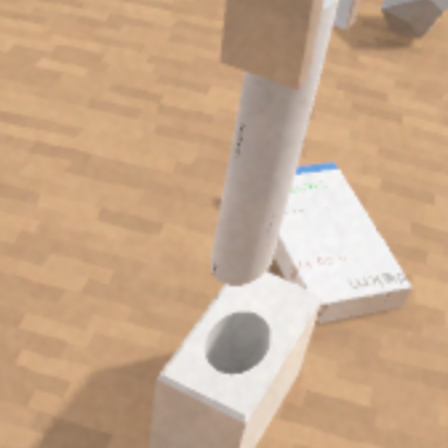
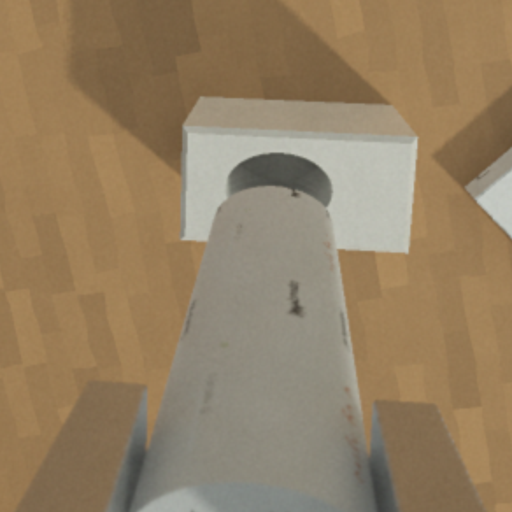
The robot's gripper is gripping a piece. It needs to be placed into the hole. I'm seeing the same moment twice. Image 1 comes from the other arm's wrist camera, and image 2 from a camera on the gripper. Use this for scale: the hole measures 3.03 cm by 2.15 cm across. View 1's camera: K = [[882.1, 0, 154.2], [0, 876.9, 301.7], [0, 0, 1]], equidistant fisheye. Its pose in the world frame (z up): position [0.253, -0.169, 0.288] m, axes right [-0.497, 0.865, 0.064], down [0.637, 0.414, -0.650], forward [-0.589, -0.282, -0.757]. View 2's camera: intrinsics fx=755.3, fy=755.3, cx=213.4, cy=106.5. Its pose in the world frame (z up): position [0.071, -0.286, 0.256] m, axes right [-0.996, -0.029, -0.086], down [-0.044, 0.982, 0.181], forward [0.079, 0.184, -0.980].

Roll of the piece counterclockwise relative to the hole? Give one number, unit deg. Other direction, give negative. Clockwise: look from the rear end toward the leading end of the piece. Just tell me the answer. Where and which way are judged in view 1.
0
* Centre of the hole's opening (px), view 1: (238, 341)
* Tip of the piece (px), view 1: (242, 256)
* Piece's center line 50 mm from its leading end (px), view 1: (269, 133)
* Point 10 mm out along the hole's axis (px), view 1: (242, 323)
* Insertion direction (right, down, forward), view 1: [-0.06, 0.65, 0.76]
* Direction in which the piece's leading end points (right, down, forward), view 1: [-0.08, 0.63, 0.77]
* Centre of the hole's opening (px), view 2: (278, 189)
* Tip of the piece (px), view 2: (273, 224)
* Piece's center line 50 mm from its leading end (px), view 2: (265, 334)
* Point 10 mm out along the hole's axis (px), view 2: (278, 200)
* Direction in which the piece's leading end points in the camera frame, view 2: [0.10, -0.20, 0.97]
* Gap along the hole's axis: 42.0 mm
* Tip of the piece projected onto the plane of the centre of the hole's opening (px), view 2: (274, 174)
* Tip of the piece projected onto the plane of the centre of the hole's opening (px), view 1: (225, 339)

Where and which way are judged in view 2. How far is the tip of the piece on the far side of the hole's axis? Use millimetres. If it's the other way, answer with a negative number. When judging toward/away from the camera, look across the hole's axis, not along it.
-4.3
